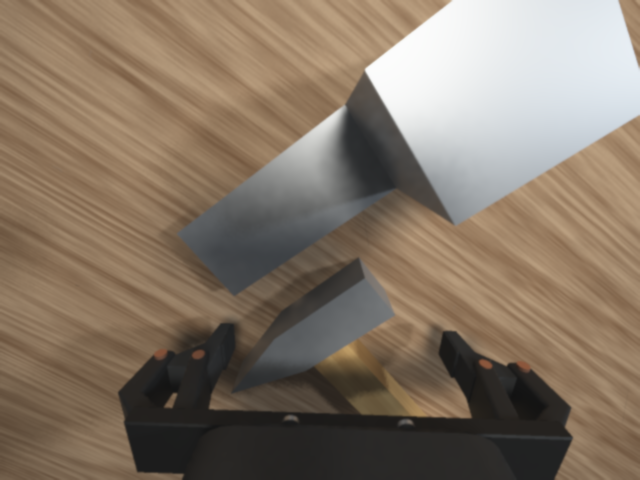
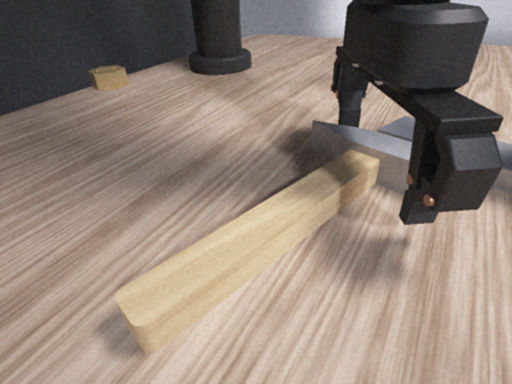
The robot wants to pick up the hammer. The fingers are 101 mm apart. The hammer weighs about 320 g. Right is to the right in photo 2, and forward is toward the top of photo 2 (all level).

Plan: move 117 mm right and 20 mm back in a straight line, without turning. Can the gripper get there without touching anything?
No
